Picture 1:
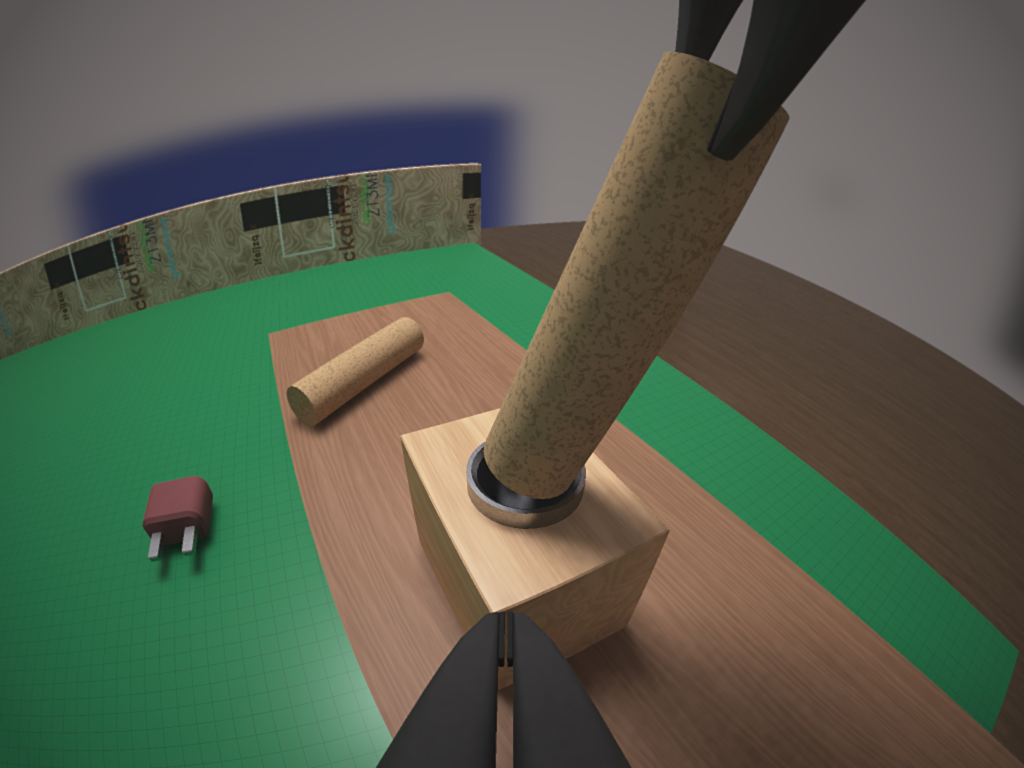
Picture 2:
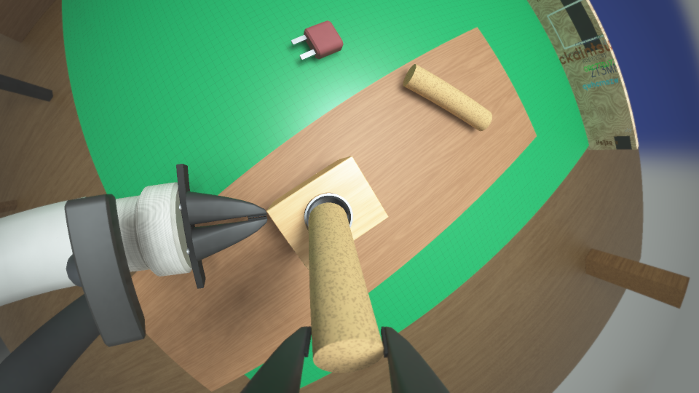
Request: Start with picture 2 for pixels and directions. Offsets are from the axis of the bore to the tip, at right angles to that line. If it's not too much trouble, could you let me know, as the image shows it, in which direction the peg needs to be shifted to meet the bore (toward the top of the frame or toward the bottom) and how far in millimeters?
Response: Toward the top of the frame, 0.8 mm
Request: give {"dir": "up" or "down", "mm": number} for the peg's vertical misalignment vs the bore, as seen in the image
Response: {"dir": "down", "mm": 0.8}
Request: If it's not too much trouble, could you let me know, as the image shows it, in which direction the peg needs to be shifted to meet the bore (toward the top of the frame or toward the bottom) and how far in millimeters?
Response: Toward the top of the frame, 0.8 mm
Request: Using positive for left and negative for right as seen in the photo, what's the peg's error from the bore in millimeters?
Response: +1.5 mm
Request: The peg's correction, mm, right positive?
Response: 1.5 mm
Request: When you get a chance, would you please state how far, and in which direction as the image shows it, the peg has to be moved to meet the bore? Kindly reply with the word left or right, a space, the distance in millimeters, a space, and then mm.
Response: right 1.5 mm
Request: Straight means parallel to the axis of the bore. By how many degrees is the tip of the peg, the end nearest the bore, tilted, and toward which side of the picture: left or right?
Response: 3° to the right
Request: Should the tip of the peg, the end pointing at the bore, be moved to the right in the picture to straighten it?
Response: No
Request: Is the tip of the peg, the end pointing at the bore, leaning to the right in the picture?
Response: Yes
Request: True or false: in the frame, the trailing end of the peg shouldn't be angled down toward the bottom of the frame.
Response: True
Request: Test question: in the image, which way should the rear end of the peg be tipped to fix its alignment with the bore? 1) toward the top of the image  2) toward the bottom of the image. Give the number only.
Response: 1
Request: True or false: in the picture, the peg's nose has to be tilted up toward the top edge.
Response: False
